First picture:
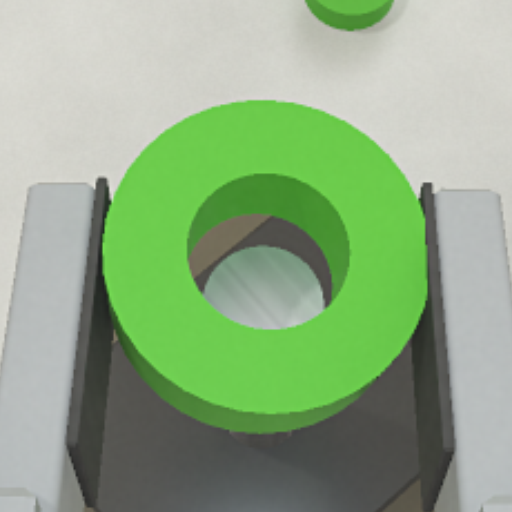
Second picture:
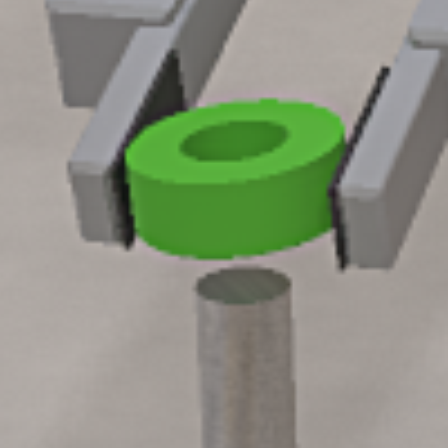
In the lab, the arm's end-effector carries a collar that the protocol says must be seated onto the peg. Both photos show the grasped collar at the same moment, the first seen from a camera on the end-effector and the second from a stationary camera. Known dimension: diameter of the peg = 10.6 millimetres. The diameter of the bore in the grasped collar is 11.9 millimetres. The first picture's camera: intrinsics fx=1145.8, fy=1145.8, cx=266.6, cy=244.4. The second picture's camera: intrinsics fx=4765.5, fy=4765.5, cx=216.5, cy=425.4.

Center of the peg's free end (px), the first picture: (263, 304)
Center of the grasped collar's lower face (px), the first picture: (258, 284)
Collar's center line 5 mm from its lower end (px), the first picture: (264, 265)
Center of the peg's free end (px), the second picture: (242, 285)
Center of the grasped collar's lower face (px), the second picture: (244, 216)
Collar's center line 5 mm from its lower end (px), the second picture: (238, 173)
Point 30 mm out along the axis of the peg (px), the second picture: (232, 27)
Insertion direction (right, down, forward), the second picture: [0.04, 0.91, 0.42]
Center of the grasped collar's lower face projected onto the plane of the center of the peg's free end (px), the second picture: (247, 284)
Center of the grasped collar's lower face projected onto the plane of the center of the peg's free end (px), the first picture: (258, 308)
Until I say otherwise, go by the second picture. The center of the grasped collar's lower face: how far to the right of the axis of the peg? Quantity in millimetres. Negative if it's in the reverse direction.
+0.5
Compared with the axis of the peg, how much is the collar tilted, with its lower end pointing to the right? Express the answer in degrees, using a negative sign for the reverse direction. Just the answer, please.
+5
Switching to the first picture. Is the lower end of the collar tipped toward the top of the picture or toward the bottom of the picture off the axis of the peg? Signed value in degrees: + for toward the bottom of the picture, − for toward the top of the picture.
+1
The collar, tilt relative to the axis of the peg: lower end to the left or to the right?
Left
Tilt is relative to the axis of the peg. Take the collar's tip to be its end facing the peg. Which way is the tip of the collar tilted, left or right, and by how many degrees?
Left, 5 degrees
